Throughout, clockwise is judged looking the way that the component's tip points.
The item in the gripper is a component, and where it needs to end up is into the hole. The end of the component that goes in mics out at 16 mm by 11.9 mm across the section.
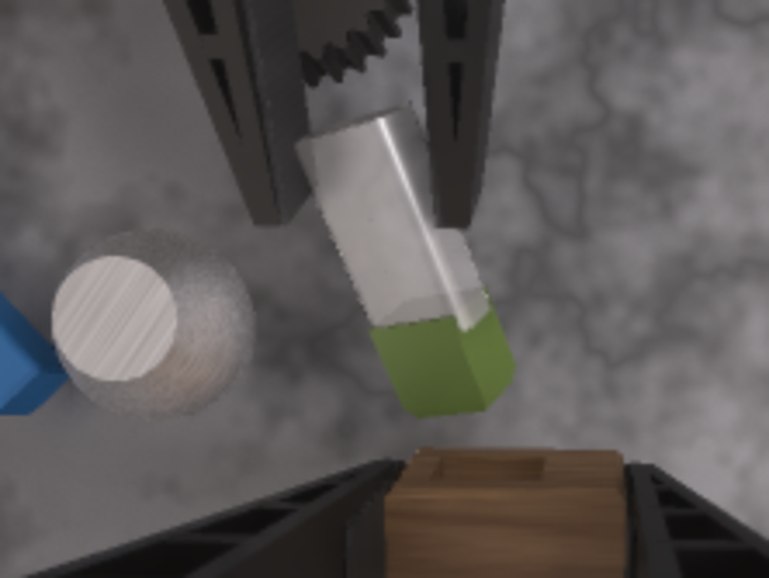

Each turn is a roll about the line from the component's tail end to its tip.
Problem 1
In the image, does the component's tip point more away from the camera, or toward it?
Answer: away
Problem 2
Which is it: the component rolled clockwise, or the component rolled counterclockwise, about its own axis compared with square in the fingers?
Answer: clockwise
